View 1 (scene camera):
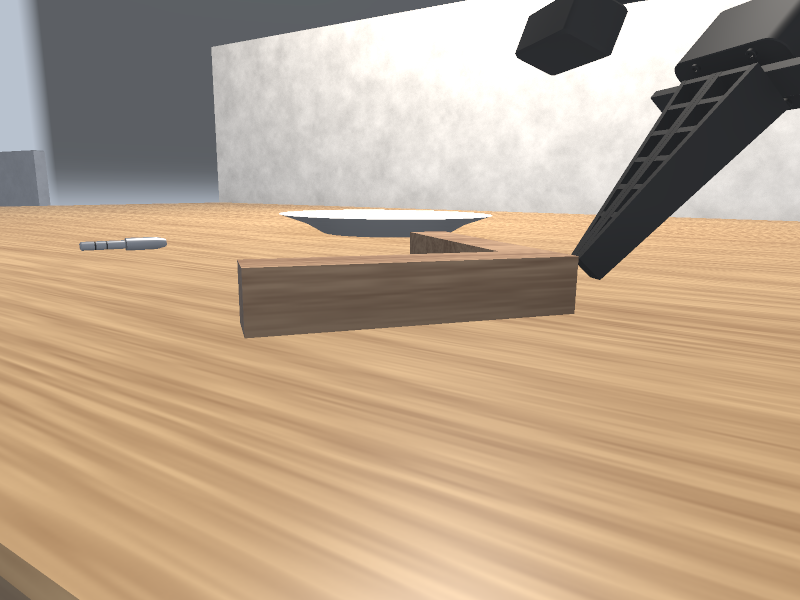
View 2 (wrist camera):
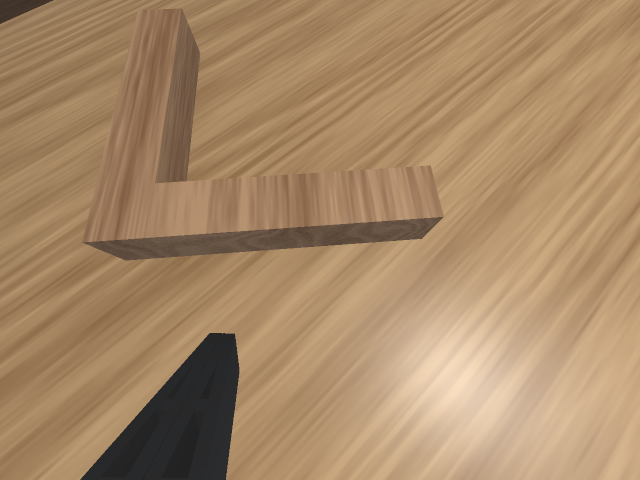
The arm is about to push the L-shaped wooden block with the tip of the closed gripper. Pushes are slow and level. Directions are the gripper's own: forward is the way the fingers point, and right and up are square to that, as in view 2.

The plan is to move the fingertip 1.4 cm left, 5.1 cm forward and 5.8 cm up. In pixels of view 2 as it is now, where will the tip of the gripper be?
(216, 164)

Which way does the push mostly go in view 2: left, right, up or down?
up

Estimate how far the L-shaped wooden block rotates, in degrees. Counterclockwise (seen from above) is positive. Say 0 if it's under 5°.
0
